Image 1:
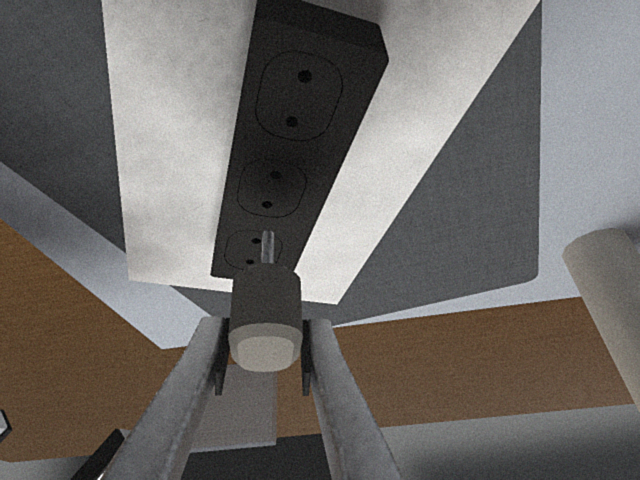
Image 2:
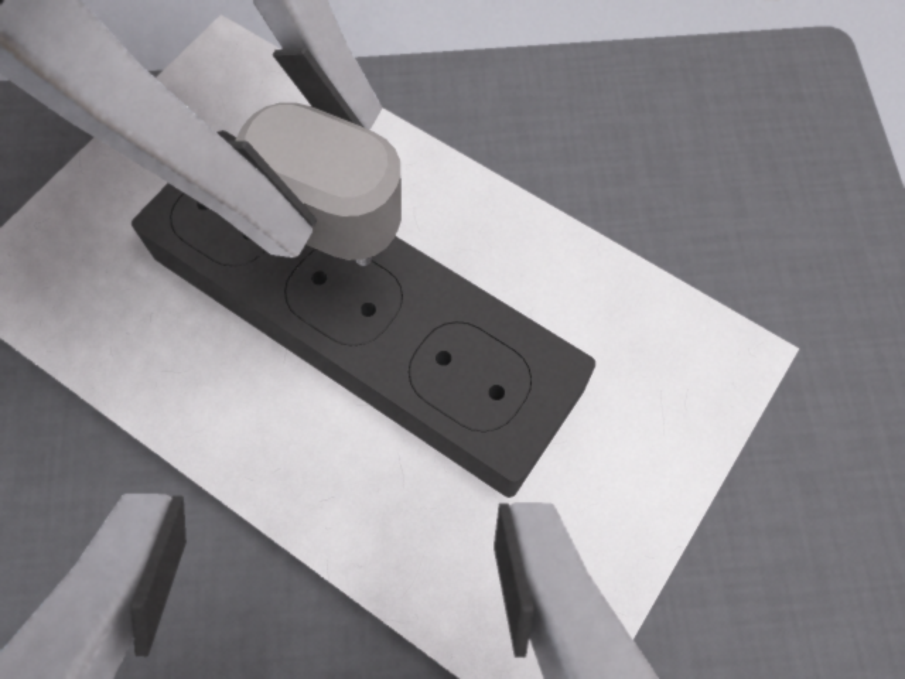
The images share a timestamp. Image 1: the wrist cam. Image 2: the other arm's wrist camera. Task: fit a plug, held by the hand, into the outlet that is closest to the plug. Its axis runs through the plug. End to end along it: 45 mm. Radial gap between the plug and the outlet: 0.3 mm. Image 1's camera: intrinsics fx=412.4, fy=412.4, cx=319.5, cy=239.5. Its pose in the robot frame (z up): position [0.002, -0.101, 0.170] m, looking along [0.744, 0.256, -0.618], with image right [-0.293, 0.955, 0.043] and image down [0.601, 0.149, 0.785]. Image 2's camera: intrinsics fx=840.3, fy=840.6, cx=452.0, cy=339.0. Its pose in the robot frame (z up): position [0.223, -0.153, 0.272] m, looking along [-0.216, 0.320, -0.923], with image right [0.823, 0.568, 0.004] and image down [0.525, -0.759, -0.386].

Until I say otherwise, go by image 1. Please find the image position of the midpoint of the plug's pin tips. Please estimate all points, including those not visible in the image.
(267, 246)
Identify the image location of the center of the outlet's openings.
(271, 190)
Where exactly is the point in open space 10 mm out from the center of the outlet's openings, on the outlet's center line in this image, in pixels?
(270, 207)
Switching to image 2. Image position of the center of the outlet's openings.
(343, 293)
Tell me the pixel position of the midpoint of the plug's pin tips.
(332, 246)
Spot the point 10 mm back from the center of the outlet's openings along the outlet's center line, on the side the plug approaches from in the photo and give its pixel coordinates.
(339, 279)
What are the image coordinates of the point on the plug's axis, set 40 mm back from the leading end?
(318, 161)
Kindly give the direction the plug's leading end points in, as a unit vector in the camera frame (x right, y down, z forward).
[-0.05, 0.38, 0.92]
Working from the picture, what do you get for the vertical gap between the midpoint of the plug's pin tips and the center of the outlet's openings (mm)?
31.0 mm
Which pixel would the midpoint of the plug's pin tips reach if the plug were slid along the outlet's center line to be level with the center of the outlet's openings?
(345, 295)
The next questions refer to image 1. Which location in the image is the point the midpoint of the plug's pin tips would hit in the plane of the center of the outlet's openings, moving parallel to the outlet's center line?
(270, 191)
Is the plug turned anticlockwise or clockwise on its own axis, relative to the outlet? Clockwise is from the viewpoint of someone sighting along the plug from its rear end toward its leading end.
anticlockwise
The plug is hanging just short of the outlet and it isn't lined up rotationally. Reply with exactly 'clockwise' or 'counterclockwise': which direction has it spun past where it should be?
counterclockwise
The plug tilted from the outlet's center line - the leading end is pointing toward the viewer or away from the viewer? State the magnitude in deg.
toward, 2 deg
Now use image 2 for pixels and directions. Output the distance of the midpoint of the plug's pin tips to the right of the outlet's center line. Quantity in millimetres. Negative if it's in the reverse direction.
0.4
